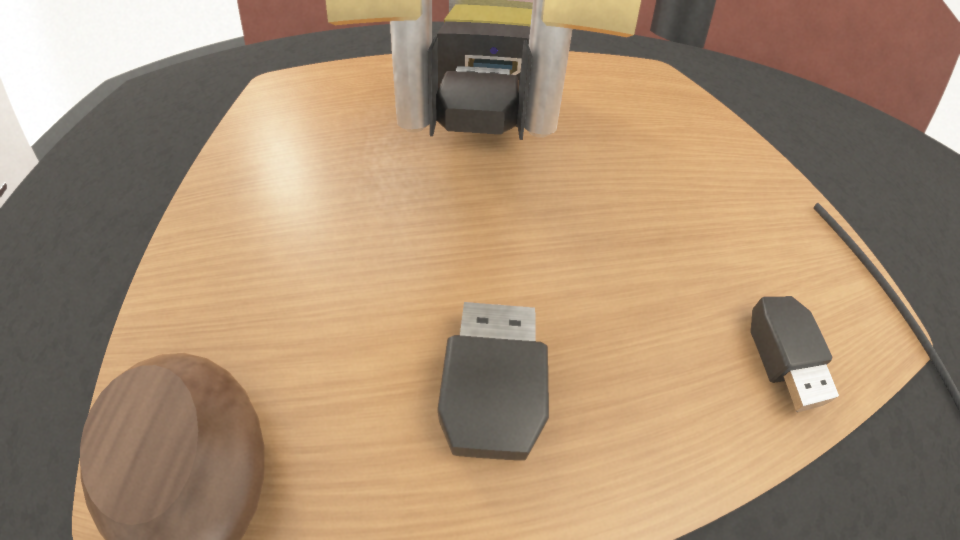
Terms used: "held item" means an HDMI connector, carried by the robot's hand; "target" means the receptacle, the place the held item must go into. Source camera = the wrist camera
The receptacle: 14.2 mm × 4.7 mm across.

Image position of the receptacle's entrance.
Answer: (492, 66)
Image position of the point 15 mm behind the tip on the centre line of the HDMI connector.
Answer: (479, 95)
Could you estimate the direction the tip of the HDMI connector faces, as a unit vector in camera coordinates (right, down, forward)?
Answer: [0.06, -0.74, 0.67]
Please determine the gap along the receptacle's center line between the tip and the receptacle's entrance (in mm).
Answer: 7.9
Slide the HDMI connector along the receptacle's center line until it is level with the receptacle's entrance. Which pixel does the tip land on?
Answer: (484, 65)
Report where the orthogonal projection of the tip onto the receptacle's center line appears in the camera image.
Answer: (491, 75)
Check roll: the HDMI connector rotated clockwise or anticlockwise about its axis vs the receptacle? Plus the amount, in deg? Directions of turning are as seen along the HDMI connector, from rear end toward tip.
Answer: 0°
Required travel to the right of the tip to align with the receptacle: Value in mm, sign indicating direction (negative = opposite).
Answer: 2.3
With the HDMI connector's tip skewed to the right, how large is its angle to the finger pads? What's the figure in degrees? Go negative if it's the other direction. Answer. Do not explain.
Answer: 3
